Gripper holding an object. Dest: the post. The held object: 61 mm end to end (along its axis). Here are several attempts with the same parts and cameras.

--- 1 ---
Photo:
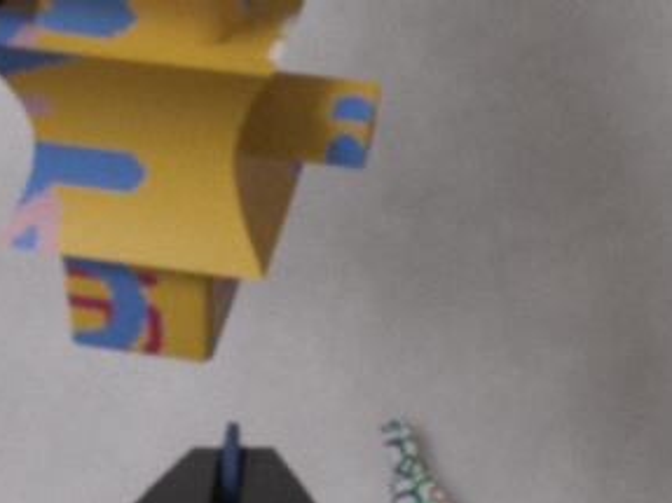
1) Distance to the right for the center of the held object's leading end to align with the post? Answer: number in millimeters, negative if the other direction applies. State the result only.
5

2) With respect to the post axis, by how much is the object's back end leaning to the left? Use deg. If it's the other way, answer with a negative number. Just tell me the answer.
-1

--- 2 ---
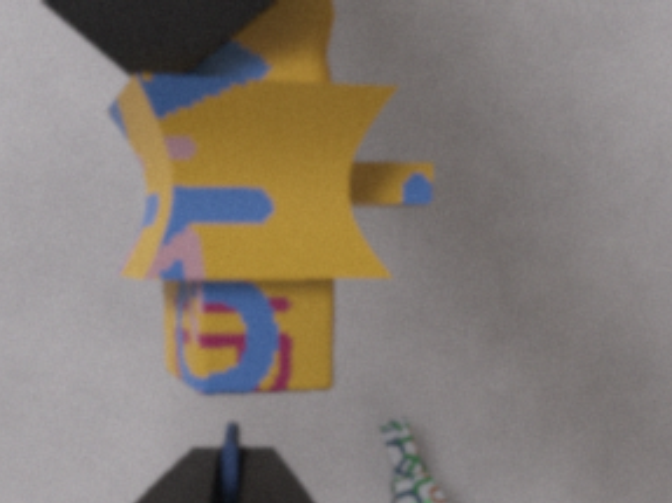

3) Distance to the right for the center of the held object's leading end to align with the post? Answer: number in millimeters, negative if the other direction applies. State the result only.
-1

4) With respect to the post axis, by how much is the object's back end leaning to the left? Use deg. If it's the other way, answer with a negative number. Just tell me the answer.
0

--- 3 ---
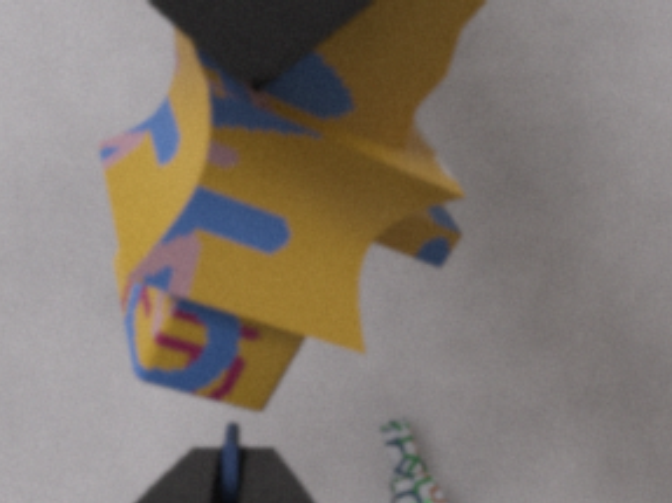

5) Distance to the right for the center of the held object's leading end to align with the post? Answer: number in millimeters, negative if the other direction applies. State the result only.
4

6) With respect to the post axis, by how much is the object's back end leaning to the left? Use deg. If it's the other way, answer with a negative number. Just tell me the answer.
-25

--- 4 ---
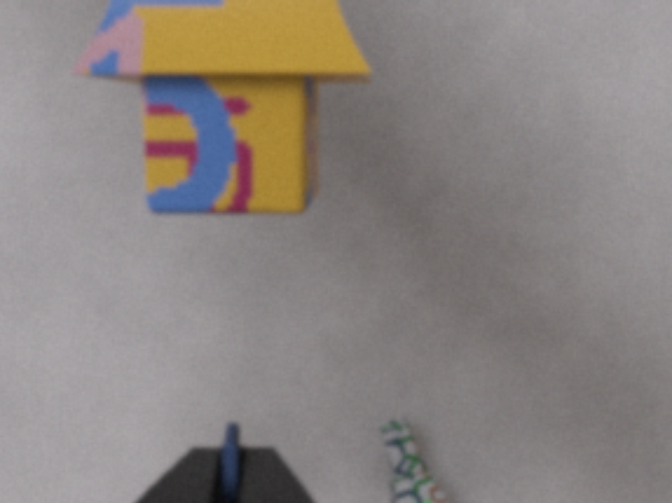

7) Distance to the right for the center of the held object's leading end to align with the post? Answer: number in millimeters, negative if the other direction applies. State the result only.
-1

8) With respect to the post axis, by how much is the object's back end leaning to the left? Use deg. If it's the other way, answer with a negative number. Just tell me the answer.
0

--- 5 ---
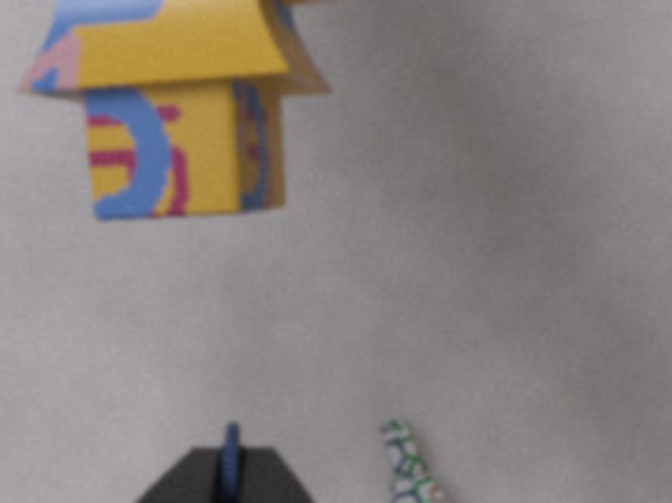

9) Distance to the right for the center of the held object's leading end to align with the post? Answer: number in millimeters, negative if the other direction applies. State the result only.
2

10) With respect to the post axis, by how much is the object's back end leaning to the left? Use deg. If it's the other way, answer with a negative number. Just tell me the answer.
2

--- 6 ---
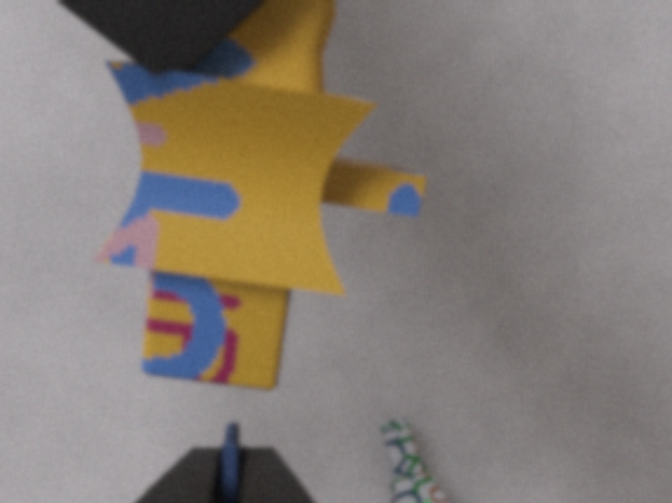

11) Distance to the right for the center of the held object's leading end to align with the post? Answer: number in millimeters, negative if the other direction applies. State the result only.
2

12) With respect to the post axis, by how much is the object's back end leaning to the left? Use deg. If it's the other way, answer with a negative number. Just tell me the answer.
-8

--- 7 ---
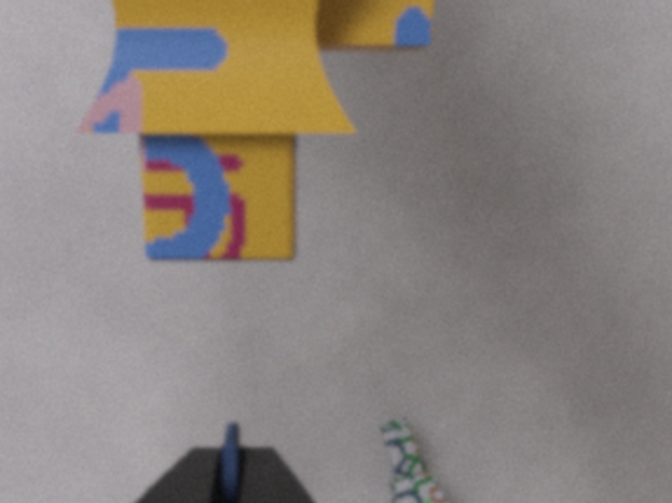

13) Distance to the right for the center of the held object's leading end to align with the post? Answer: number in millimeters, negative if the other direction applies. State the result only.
0

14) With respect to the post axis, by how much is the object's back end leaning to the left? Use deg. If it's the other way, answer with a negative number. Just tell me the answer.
0
